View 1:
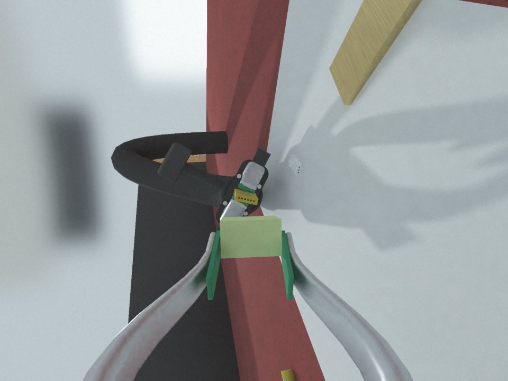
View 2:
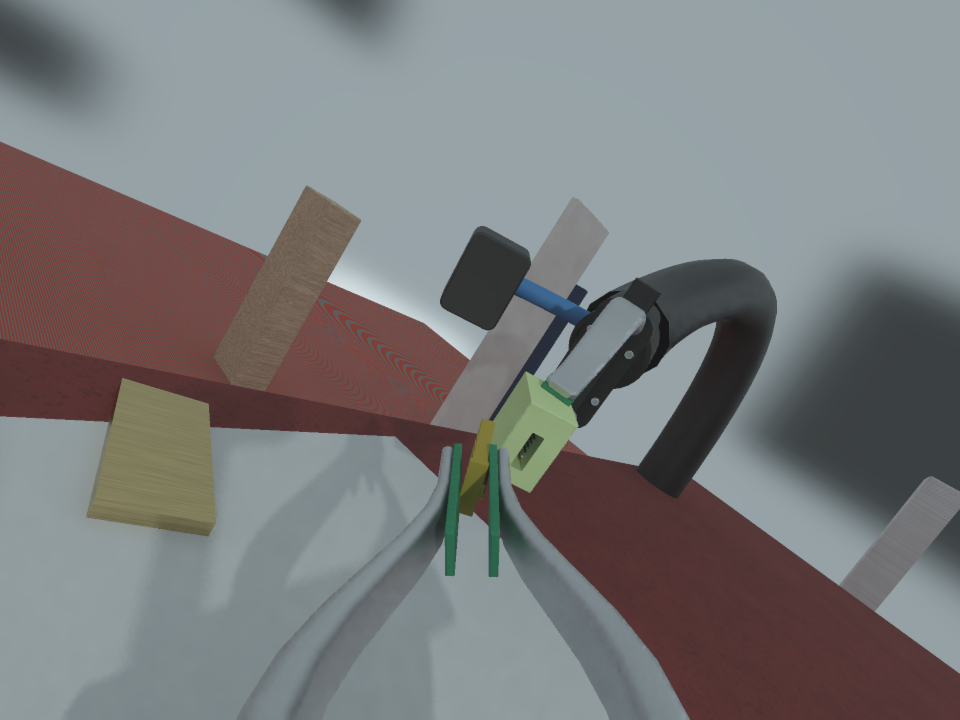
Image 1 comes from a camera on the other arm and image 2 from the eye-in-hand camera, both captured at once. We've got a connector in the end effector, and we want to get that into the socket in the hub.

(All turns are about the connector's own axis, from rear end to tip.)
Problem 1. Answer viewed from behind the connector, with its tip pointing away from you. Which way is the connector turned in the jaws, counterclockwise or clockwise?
Clockwise
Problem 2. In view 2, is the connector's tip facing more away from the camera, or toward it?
Away
